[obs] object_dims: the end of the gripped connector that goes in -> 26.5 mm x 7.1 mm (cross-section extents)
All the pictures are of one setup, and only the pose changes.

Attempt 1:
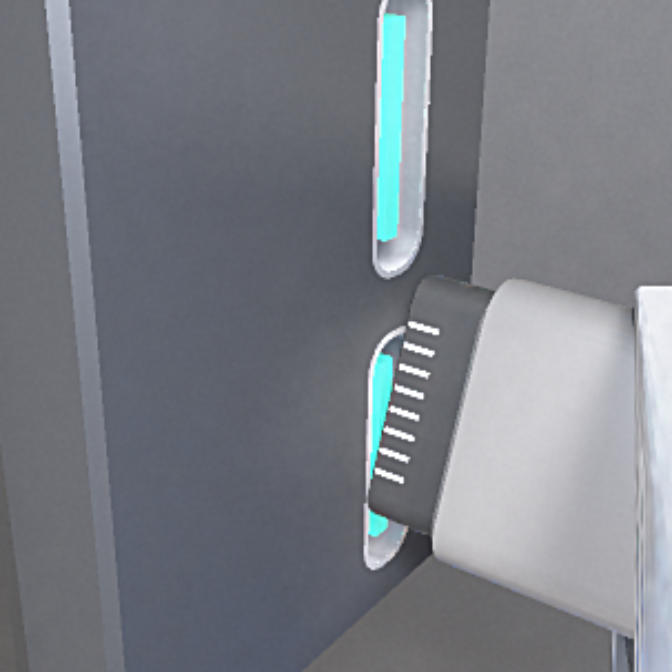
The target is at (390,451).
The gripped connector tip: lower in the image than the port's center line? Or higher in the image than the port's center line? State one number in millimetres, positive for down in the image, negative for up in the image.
-6.3

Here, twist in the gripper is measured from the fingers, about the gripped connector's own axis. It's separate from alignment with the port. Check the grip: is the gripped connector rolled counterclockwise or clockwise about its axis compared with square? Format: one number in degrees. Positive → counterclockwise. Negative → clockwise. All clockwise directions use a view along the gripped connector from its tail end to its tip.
-27

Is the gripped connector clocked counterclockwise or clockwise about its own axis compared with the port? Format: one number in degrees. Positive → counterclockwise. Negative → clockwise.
-19

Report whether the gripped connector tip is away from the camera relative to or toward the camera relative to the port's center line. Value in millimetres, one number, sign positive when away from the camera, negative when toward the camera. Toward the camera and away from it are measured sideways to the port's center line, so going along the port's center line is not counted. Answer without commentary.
-1.4
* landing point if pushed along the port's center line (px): (403,394)

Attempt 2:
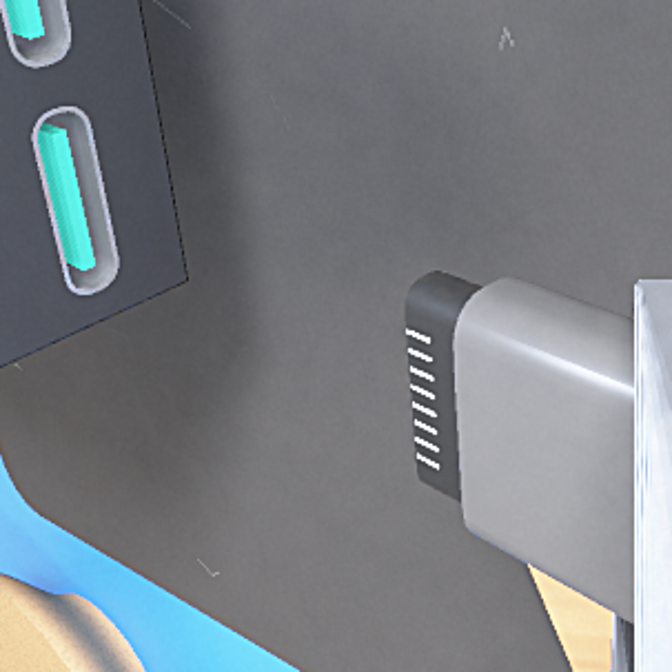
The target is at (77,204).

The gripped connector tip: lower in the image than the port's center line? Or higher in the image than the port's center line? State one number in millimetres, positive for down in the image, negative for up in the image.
1.9

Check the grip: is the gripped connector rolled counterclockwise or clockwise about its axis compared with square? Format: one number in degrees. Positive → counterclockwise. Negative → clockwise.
0

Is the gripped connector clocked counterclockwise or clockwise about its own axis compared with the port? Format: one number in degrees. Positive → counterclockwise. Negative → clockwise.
-1

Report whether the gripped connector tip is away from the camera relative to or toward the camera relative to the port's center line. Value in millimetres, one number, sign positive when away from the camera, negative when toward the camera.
1.8
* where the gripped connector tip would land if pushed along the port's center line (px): (81,220)

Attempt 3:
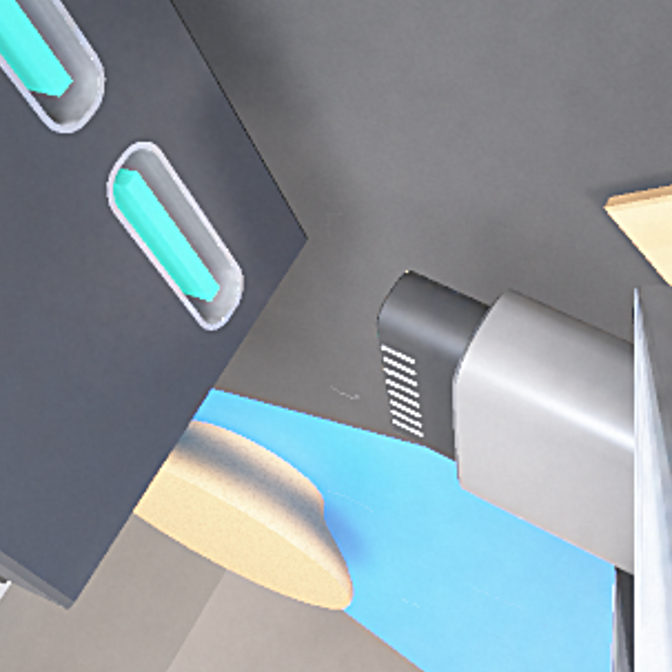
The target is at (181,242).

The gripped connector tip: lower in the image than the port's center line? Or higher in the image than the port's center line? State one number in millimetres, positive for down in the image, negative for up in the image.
5.5

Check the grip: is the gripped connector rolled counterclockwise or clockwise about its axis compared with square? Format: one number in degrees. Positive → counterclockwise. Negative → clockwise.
26

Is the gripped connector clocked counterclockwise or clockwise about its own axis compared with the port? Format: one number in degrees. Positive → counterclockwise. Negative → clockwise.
-2

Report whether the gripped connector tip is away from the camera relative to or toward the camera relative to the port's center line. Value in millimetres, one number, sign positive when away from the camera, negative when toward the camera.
-1.1
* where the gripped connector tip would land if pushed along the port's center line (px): (162,286)

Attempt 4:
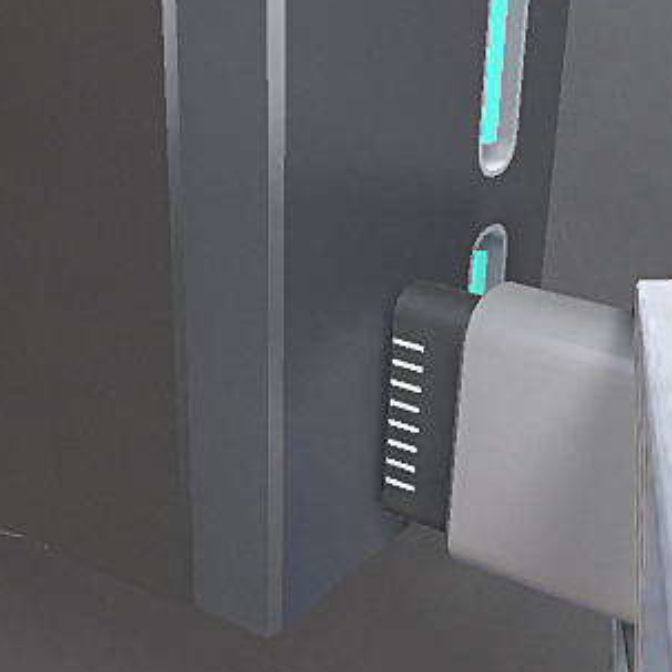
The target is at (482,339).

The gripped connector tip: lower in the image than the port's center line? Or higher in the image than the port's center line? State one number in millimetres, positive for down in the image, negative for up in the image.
9.1

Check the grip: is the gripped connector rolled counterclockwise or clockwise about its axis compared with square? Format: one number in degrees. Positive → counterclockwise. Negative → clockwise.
-11

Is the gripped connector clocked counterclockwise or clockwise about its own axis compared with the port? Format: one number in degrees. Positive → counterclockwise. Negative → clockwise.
-1

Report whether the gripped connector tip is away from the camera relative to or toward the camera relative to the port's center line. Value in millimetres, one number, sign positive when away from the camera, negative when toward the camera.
-17.7
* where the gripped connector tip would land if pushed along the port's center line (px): (392,395)

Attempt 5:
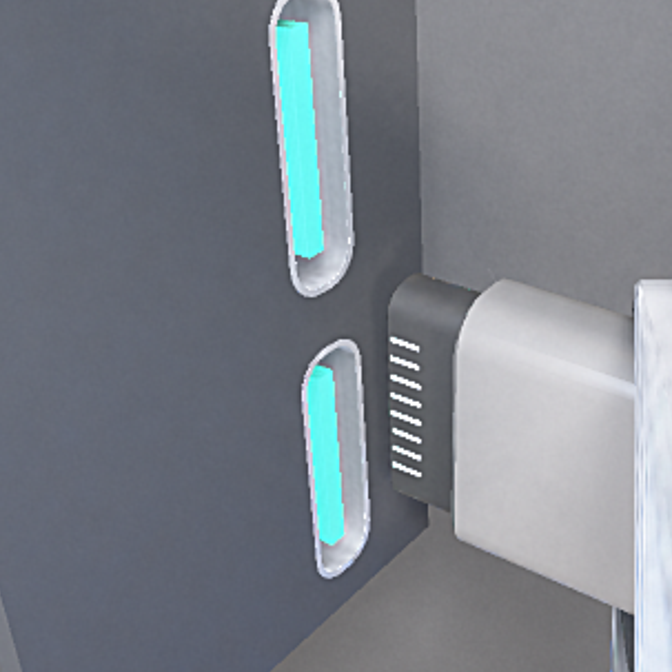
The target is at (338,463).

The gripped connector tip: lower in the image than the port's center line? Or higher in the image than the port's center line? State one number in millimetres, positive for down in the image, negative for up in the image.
-10.2

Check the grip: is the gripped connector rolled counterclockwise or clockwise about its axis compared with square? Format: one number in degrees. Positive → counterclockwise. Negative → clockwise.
0

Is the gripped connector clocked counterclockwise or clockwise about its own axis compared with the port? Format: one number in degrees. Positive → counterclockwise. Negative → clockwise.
1

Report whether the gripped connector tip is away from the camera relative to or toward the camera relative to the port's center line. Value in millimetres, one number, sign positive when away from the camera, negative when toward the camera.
3.0
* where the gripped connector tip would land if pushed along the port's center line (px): (387,379)

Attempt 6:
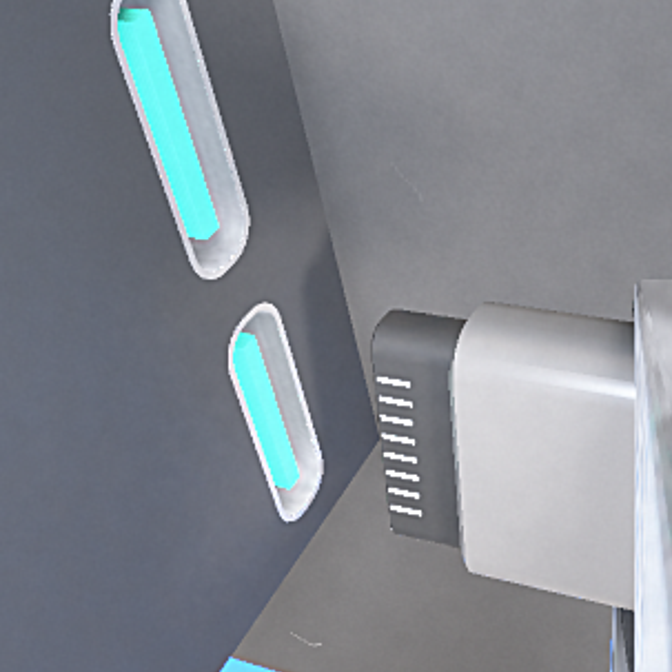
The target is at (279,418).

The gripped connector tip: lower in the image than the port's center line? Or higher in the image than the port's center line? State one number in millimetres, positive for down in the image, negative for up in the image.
-2.4

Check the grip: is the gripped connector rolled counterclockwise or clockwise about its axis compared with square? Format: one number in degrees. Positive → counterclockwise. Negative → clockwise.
0

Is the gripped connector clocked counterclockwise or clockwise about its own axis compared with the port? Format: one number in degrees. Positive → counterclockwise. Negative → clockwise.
-12

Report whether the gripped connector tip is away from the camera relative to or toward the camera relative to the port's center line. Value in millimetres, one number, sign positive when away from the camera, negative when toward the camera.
3.2
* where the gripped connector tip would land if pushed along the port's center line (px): (300,401)
